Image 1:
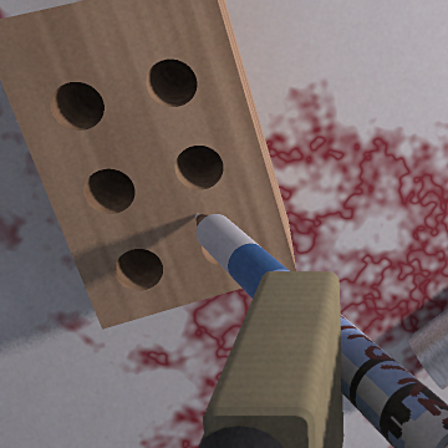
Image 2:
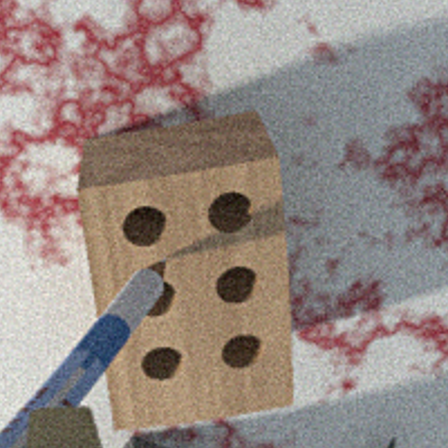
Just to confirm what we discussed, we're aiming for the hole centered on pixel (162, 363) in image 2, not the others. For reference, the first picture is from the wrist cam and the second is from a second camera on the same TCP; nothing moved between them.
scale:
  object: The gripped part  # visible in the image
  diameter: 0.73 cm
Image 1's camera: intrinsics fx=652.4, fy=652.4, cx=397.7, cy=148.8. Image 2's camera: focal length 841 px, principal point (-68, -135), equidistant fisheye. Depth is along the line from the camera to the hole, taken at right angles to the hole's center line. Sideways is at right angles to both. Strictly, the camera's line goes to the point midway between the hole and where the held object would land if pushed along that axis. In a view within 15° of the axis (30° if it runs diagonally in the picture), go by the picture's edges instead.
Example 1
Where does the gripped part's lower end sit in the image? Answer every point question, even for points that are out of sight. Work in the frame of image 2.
(165, 258)

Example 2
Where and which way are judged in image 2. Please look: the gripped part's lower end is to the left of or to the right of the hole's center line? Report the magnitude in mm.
right, 1.9 mm

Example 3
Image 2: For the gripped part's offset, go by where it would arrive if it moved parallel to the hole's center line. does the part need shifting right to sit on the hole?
no

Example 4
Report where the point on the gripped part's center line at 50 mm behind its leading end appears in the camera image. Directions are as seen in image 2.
(70, 382)

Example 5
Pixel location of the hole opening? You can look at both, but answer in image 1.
(171, 83)

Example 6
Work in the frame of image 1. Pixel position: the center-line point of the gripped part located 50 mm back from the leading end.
(290, 303)

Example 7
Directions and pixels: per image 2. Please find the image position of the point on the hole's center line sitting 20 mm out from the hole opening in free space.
(163, 414)

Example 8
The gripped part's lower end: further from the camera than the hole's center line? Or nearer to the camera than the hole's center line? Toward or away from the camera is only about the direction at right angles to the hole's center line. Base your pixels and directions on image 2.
nearer

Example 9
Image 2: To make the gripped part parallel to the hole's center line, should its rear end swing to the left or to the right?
right

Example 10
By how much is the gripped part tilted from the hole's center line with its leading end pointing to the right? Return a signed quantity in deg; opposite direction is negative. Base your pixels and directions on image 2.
20

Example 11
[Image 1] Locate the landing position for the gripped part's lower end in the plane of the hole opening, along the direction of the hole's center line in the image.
(197, 214)

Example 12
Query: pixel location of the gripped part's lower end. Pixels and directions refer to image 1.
(197, 215)

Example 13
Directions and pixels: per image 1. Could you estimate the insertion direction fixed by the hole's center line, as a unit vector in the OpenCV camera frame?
[-0.22, -0.26, 0.94]

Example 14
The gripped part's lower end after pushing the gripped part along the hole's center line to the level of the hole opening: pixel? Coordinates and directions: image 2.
(165, 258)

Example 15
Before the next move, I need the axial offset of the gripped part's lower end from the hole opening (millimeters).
0.3 mm

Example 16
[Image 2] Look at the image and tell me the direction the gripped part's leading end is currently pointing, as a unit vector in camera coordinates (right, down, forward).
[0.55, -0.05, 0.84]

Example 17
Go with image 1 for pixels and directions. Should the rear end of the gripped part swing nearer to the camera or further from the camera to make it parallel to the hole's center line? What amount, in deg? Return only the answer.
further, 10°

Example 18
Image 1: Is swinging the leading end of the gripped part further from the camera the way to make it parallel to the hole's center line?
no
